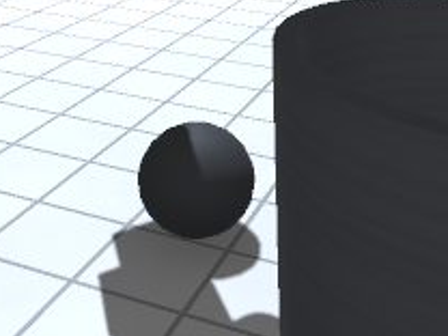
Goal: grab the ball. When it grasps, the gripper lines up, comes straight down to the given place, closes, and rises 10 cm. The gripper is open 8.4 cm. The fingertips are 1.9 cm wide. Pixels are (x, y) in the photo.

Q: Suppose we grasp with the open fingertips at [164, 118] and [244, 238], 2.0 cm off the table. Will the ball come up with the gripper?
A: Yes
